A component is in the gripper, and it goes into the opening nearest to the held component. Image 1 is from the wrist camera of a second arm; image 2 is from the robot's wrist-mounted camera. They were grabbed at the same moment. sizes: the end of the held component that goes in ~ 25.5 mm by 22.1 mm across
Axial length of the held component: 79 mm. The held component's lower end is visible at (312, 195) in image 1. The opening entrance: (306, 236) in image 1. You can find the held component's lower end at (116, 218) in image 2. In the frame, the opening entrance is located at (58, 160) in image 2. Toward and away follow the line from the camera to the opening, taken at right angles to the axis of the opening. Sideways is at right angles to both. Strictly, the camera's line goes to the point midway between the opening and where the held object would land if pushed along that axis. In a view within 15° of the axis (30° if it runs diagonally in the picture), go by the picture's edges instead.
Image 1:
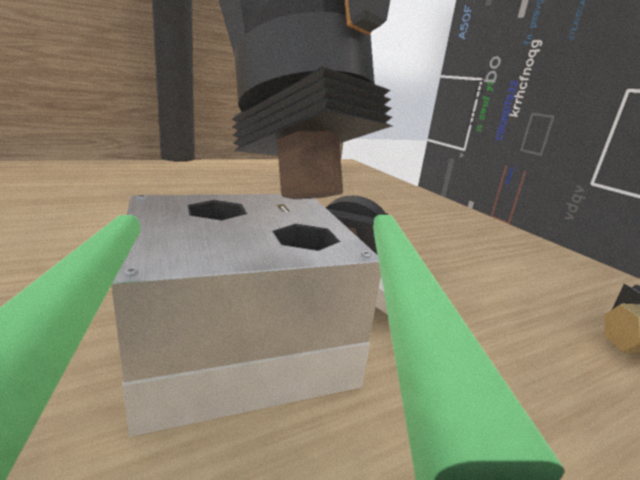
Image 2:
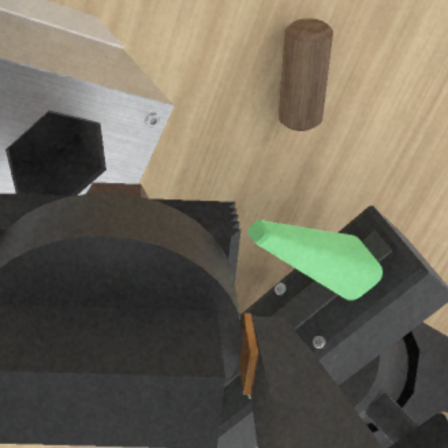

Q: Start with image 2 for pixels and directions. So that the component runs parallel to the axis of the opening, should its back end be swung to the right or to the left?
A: Right
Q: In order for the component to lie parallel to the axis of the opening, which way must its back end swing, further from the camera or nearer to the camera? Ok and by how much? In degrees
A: Further, 19°
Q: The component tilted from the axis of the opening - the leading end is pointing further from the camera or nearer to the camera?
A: Further
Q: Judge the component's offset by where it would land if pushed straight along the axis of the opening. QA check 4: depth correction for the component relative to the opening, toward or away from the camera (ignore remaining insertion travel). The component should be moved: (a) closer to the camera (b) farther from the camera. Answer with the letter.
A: a
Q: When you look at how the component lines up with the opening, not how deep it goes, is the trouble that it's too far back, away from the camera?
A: Yes
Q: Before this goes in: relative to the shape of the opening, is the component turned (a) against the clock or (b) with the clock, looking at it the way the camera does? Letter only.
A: a
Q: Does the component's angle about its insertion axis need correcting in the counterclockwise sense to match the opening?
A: No.
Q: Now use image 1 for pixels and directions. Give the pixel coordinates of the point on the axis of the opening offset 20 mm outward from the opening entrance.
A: (310, 193)
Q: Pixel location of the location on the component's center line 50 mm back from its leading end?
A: (303, 70)
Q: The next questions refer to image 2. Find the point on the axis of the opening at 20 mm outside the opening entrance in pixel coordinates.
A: (81, 198)
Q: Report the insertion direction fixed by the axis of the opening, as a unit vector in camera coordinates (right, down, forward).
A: [-0.40, -0.64, 0.66]
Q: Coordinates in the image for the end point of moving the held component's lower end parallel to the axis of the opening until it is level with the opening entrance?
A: (88, 175)
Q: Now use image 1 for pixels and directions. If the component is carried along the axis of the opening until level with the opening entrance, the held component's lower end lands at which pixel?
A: (308, 246)
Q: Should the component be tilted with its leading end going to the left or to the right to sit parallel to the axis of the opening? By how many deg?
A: Left, 10°
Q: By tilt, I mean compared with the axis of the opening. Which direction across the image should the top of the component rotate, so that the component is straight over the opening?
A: Right
